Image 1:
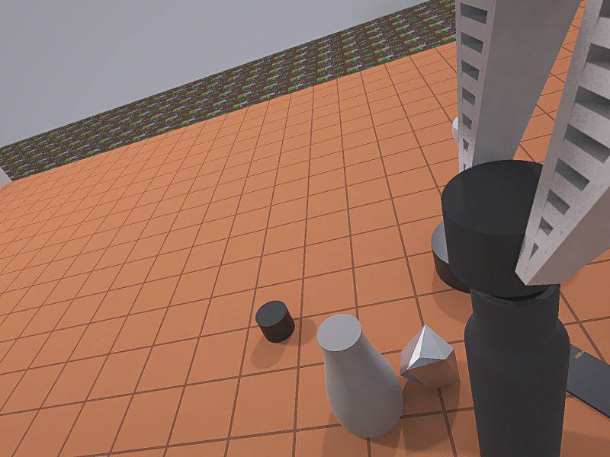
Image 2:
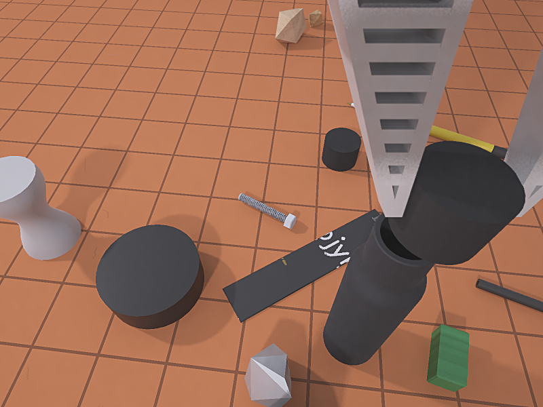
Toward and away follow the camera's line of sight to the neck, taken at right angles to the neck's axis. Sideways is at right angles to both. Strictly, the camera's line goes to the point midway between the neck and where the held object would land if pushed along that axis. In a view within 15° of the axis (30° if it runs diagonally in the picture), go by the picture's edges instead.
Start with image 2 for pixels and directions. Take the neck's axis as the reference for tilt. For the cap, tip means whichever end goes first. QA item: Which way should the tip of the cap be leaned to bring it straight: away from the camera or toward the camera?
The tip should be leaned 2° away from the camera.
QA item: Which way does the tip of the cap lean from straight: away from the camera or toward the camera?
The tip leans 2° toward the camera.
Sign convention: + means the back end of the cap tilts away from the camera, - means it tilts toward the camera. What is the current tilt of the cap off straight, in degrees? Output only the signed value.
+2
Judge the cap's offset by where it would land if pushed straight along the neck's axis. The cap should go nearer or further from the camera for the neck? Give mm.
Further, 1 mm.
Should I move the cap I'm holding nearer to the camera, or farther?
I should move it farther.
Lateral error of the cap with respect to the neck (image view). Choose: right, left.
Right
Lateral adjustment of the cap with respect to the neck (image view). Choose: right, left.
Left
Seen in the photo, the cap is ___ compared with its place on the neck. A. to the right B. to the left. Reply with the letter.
A
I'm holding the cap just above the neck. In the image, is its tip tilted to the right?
No
